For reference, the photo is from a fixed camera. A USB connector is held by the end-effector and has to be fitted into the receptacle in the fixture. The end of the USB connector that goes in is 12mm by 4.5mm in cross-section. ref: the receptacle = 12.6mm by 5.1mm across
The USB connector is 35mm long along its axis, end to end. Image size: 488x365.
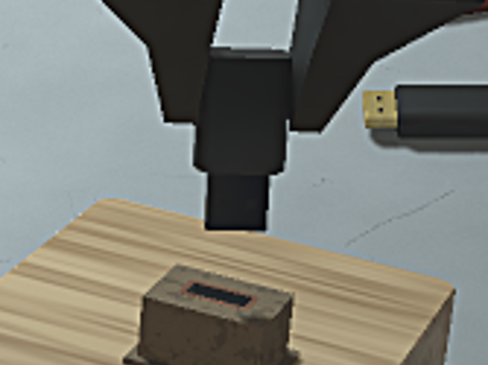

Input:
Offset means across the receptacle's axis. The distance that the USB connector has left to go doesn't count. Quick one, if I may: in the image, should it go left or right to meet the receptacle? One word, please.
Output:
left
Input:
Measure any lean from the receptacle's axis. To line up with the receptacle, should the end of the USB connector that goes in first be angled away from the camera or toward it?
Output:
away
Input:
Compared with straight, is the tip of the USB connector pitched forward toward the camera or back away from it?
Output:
The tip is pitched forward toward the camera.
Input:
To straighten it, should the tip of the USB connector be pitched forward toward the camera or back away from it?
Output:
The tip should be pitched back away from the camera.
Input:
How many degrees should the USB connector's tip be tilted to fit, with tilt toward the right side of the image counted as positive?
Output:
-2°
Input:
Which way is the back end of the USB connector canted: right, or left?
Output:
It's canted left.
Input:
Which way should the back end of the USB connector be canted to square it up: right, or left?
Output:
It should be canted right.
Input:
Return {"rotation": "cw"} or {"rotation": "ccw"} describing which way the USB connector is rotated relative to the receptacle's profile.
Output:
{"rotation": "ccw"}
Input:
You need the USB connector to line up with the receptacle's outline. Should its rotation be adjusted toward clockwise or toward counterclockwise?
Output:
It should be adjusted toward clockwise.
